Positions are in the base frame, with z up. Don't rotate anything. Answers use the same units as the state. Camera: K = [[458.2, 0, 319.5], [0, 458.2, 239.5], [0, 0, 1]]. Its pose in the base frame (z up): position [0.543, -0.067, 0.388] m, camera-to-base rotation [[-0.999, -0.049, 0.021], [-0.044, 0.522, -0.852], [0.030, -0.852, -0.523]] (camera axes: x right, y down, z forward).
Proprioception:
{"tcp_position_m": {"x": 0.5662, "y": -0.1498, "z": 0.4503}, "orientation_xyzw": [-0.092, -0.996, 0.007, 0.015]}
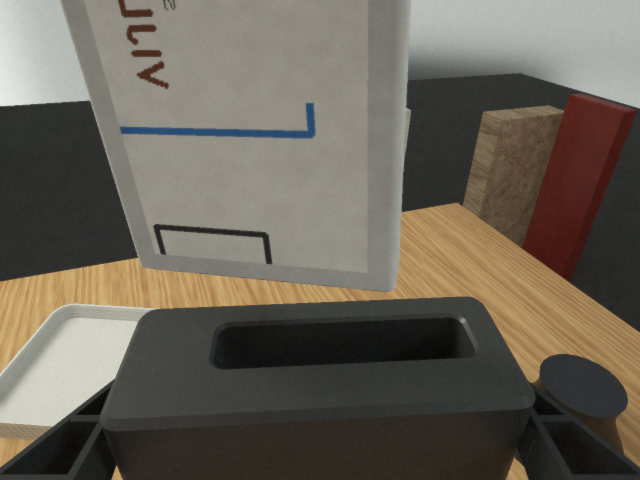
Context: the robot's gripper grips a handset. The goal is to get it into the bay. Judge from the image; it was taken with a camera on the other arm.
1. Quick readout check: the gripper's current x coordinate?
0.5662 m
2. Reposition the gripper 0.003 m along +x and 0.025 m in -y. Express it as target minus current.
{"x": 0.0030, "y": -0.0250, "z": 0.0000}
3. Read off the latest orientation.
[-0.092, -0.996, 0.007, 0.015]
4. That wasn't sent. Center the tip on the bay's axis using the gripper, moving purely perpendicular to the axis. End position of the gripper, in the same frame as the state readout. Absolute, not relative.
{"x": 0.5488, "y": -0.1469, "z": 0.4508}
